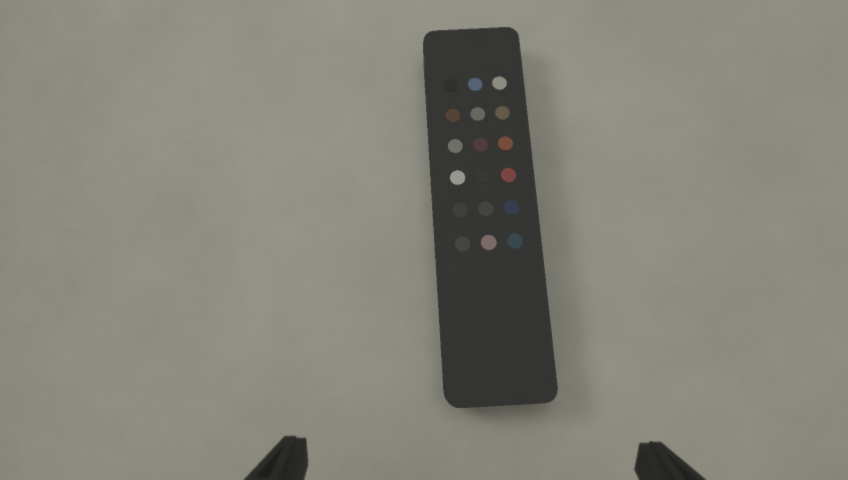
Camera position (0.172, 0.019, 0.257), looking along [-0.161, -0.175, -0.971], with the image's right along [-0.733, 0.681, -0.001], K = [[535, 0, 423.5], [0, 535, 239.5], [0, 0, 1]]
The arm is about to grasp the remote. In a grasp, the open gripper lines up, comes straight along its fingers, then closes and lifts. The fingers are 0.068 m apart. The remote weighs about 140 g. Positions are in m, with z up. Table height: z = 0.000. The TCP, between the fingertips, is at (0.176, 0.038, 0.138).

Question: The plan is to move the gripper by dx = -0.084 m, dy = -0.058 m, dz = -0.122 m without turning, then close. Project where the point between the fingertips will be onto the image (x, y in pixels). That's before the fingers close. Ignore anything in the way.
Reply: (491, 190)

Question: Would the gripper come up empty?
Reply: No.
